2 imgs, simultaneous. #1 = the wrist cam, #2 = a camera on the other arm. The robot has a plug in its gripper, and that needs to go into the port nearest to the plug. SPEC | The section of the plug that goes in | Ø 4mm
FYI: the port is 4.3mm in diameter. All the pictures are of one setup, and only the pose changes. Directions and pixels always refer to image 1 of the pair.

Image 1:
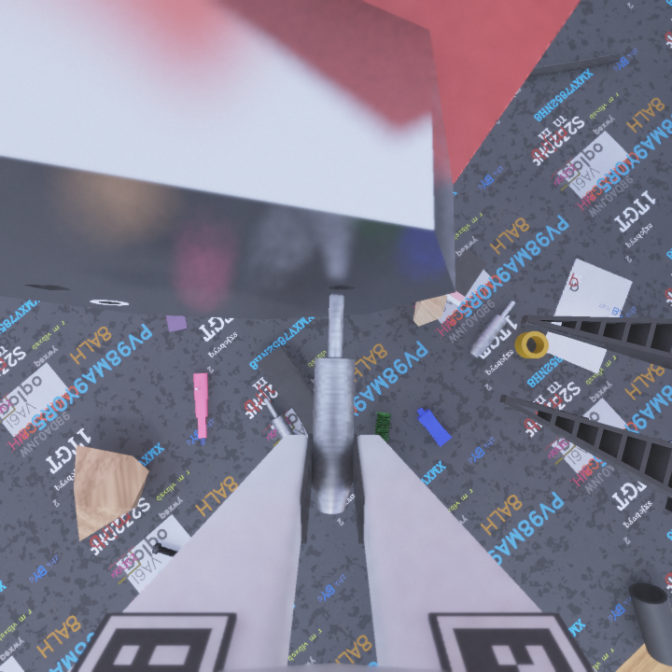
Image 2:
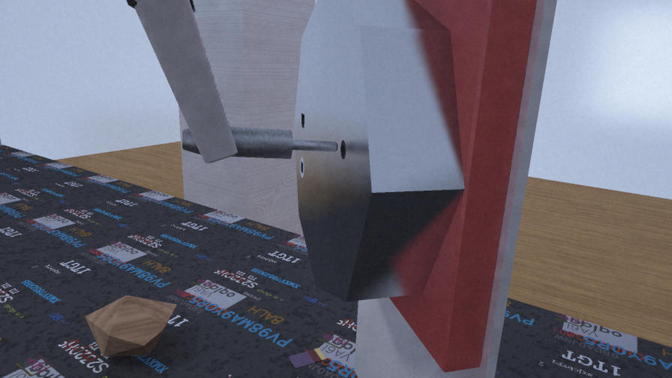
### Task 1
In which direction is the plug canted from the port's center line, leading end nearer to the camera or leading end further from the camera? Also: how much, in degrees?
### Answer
Further, 3°
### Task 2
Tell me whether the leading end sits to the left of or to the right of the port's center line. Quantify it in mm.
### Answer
Left, 1.4 mm
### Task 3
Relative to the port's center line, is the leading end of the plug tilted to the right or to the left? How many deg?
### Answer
Right, 2°
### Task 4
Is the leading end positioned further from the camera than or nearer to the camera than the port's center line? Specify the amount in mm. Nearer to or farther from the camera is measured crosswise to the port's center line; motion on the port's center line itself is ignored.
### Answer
Nearer, 0.9 mm
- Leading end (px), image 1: [336, 294]
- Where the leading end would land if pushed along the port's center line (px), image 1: [336, 287]

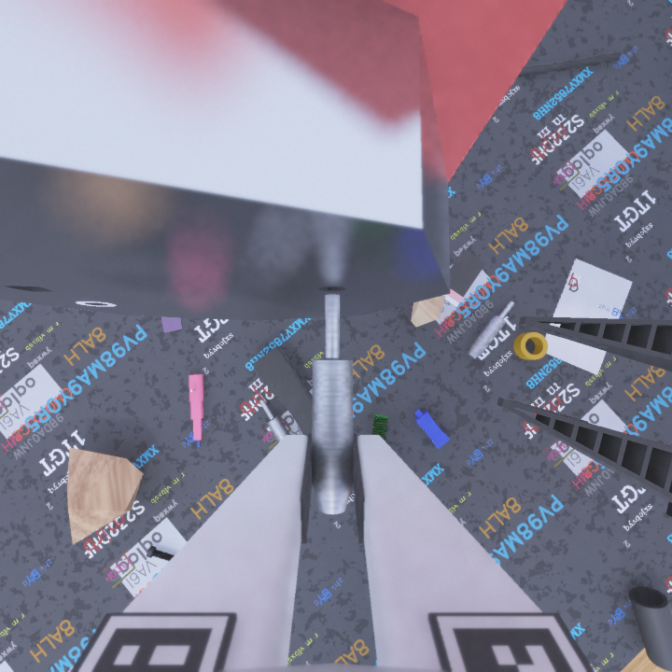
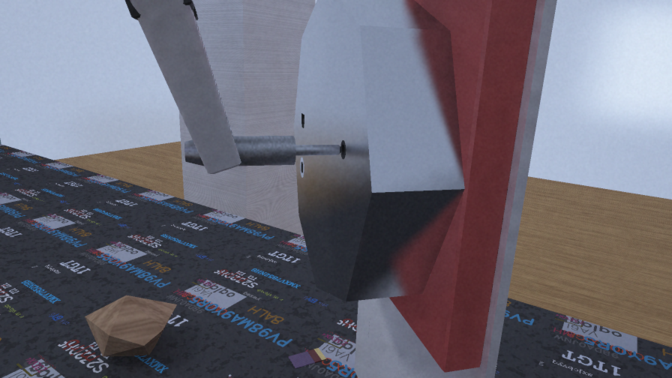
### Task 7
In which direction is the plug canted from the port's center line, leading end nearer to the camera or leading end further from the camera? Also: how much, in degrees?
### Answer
0°
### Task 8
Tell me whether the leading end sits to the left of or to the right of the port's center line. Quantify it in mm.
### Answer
0.0 mm
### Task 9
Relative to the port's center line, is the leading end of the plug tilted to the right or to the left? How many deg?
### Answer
0°
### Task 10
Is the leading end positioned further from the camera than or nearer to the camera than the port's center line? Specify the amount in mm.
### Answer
0.0 mm
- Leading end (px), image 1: [332, 293]
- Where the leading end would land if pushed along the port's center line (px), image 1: [332, 288]

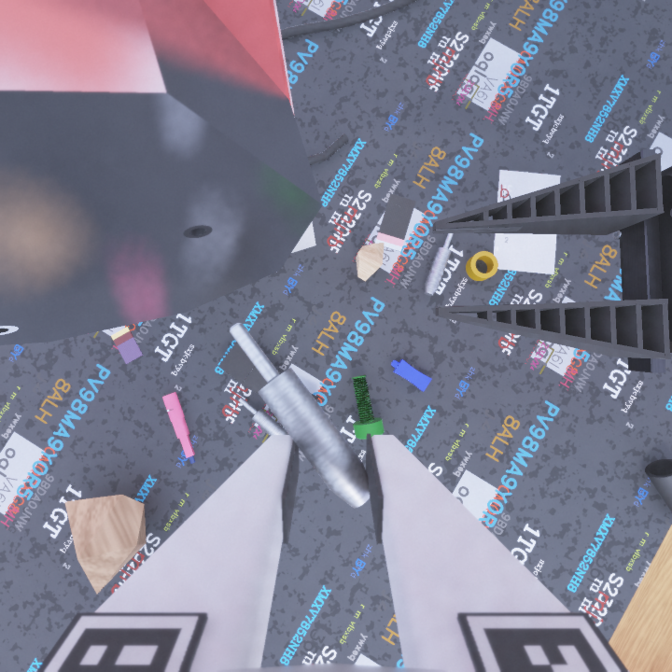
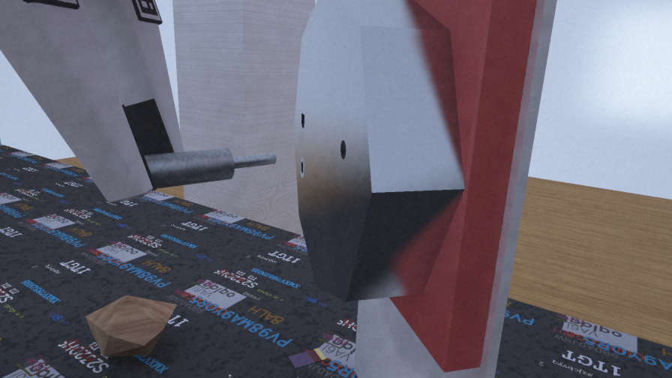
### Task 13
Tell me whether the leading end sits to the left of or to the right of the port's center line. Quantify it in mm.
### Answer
Right, 2.1 mm
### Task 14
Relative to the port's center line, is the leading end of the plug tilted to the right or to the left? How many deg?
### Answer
Left, 19°
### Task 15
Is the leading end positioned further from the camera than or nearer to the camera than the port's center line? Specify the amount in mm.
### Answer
Further, 2.2 mm
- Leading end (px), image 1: [234, 325]
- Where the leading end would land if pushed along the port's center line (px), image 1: [207, 233]

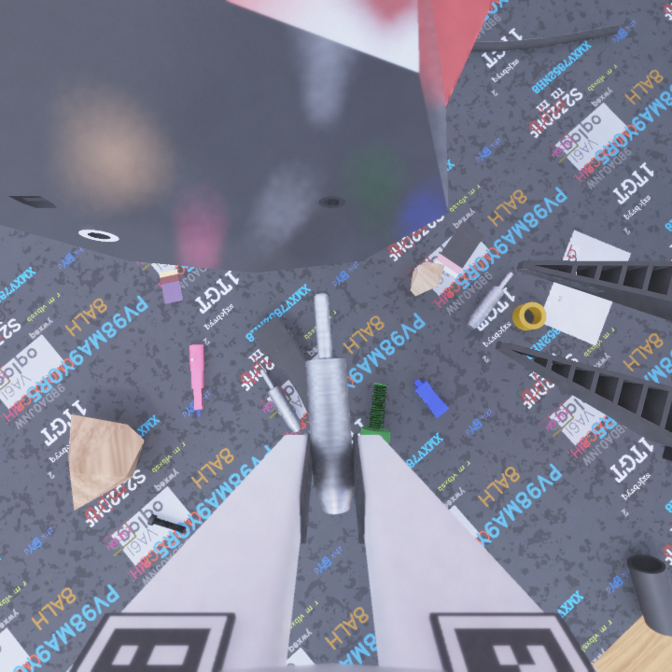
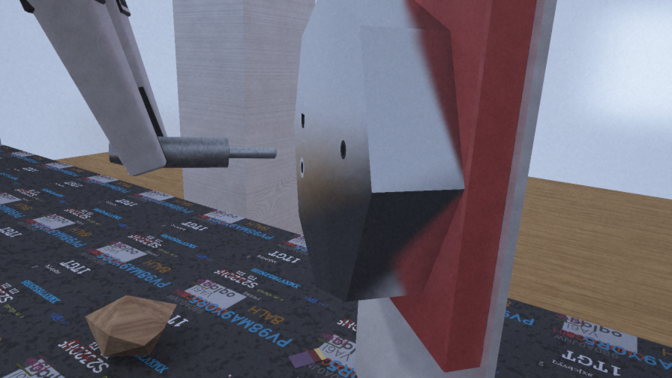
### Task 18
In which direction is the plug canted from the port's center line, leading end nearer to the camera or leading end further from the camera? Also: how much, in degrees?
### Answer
Further, 2°
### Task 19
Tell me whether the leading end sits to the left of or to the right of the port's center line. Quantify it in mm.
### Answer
Left, 3.1 mm
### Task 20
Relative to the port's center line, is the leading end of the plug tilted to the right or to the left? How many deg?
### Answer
Left, 4°
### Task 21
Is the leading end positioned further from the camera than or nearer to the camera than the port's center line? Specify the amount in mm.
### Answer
Further, 1.7 mm
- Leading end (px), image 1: [320, 294]
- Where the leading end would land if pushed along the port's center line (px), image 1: [321, 204]

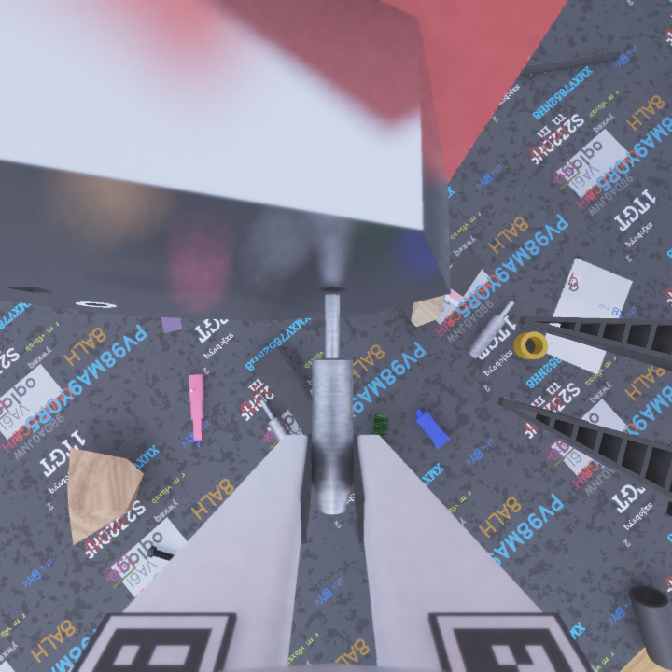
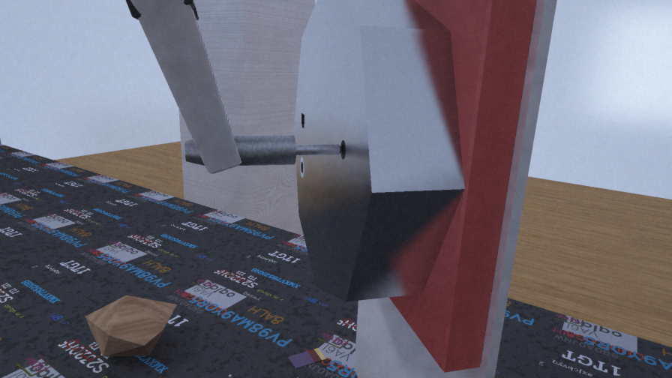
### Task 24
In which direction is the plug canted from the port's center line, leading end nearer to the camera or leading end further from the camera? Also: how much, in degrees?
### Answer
0°
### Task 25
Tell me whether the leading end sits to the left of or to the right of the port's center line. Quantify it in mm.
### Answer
Left, 0.1 mm
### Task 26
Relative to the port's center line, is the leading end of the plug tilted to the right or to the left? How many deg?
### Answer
0°
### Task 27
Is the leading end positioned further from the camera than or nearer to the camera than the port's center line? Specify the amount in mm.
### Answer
Nearer, 0.1 mm
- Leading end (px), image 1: [332, 293]
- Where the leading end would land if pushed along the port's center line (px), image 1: [332, 289]
